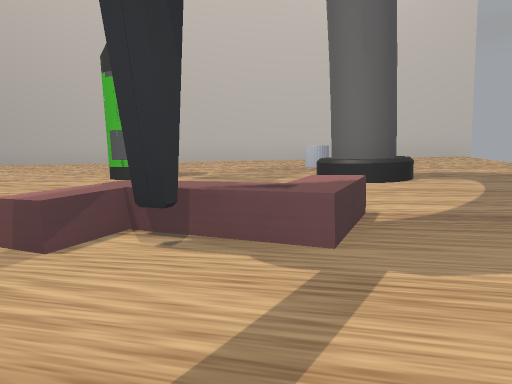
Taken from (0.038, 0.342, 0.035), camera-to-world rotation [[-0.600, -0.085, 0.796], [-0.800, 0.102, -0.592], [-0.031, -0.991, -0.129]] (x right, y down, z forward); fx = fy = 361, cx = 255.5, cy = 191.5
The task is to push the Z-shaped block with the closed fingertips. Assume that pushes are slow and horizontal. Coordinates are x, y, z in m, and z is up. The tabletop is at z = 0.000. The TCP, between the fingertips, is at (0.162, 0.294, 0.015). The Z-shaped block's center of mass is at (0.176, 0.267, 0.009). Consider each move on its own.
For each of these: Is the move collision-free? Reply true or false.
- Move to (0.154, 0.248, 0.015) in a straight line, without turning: false
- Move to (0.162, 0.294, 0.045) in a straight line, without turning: true
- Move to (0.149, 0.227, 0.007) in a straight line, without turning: false
